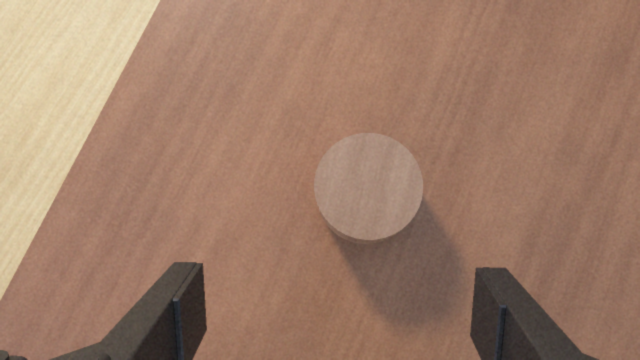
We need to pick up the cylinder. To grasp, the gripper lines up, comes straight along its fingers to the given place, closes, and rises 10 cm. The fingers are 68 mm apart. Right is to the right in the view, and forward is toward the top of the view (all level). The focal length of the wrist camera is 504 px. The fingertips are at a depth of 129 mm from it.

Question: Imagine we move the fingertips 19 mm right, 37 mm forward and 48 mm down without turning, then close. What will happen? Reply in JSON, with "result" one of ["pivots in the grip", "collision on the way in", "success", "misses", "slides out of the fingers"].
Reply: {"result": "success"}

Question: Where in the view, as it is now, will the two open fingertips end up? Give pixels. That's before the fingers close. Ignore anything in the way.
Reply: (294, 187) and (484, 189)

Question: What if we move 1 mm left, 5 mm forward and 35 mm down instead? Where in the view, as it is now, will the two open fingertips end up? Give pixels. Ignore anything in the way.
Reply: (230, 278) and (440, 282)

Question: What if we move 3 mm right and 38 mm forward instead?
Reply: (222, 151) and (475, 154)

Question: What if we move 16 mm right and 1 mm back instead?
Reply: (267, 299) and (537, 305)
